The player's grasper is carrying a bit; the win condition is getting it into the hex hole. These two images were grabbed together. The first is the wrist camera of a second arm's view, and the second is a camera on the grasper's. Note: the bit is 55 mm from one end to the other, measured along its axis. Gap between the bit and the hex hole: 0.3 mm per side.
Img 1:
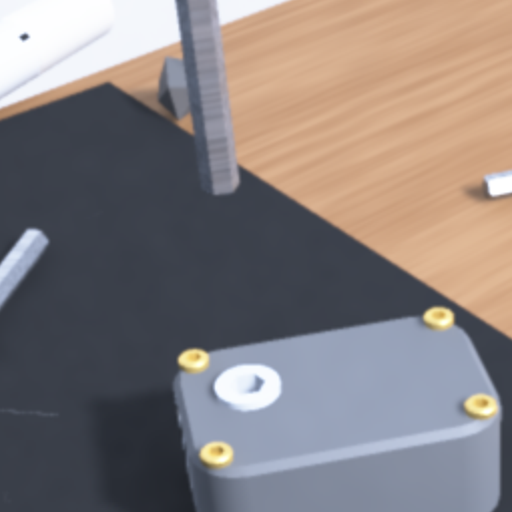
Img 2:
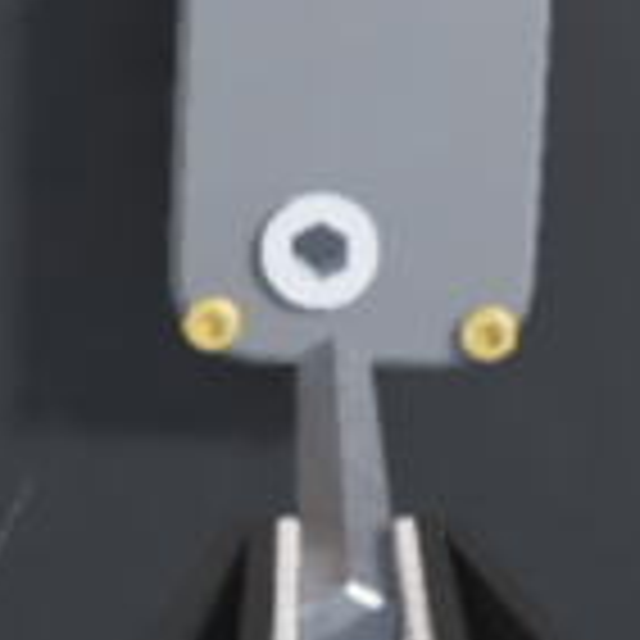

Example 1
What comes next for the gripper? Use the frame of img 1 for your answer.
Turn the bit 2.4° clockwise, as seen from its back end. Move the bit 0.8 mm away from the viewer. Then guide it straight in.

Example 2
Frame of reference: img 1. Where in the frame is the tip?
x=220, y=187

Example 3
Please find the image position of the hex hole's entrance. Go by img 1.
x=247, y=384

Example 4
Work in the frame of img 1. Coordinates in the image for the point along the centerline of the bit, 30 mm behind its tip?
x=200, y=37

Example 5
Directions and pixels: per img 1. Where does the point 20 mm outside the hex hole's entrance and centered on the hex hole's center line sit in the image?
x=237, y=305

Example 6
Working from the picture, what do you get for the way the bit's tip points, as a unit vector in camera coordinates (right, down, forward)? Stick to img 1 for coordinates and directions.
[0.05, 0.75, 0.66]

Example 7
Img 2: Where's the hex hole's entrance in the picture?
x=320, y=252

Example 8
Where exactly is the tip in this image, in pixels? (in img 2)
x=333, y=371

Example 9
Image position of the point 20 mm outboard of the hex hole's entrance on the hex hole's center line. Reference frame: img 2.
x=322, y=294

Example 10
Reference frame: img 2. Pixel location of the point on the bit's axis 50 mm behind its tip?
x=347, y=607

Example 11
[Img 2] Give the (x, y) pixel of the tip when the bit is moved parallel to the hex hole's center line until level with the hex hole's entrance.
x=326, y=254

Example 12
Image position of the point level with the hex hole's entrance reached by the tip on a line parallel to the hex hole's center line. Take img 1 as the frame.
x=247, y=386
